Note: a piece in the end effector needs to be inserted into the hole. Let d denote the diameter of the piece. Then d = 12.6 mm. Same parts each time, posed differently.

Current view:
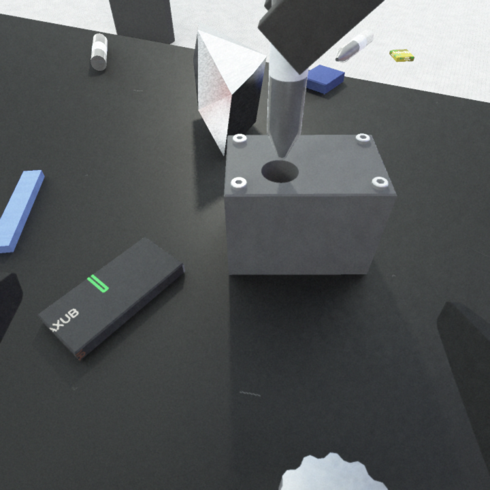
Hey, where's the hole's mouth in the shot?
(279, 171)
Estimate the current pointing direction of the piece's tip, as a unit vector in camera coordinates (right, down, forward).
[0.01, 0.67, 0.74]

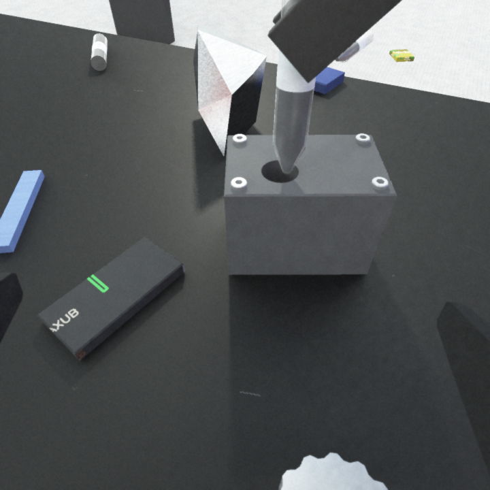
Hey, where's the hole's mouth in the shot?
(279, 171)
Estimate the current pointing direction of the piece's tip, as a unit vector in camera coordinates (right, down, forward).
[-0.01, 0.75, 0.66]

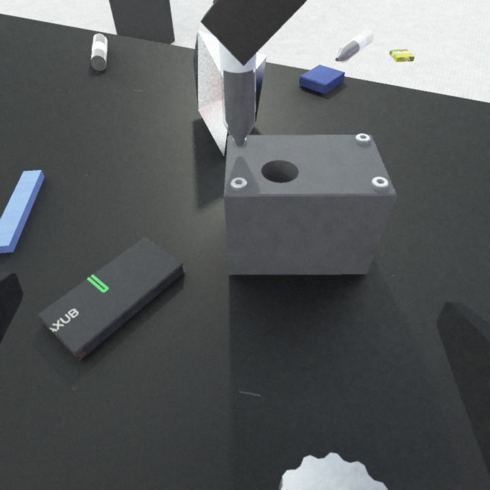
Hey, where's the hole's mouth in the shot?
(279, 171)
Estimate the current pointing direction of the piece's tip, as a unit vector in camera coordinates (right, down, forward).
[0.01, 0.68, 0.73]

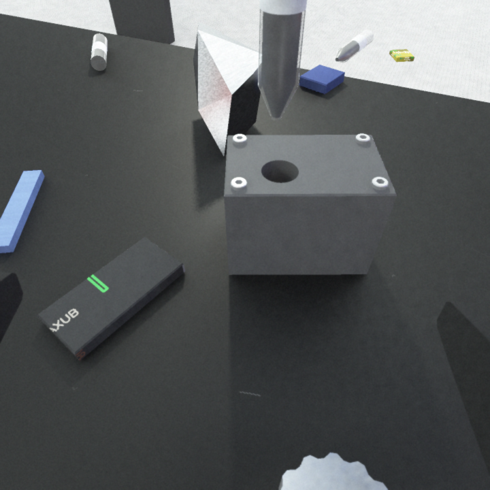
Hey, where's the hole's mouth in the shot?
(279, 171)
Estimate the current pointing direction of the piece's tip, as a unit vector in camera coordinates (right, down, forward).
[0.01, 0.67, 0.74]

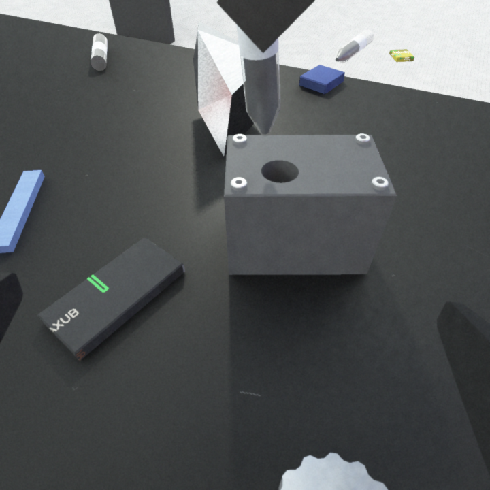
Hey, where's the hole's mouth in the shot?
(279, 171)
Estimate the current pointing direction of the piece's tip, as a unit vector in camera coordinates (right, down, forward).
[0.11, 0.59, 0.80]

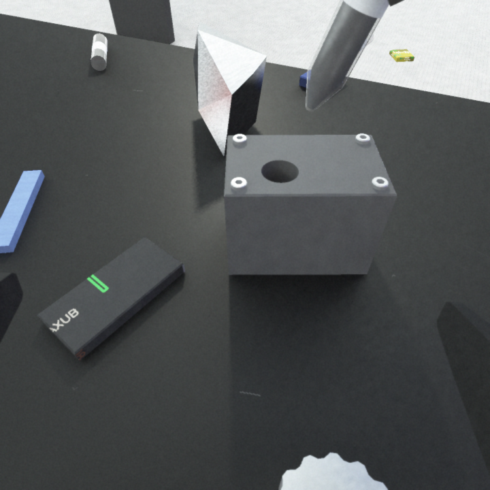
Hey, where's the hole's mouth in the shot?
(279, 171)
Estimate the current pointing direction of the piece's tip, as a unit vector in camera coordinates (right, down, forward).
[-0.32, 0.60, 0.73]

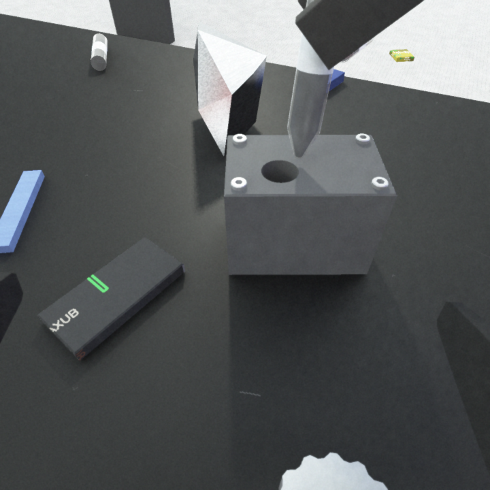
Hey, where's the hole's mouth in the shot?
(279, 171)
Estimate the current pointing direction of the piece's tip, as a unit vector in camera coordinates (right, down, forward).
[-0.09, 0.79, 0.60]

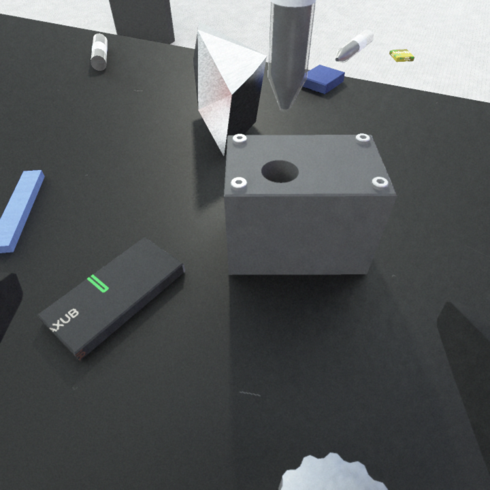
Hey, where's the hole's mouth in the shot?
(279, 171)
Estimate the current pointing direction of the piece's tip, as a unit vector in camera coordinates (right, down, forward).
[0.01, 0.67, 0.74]
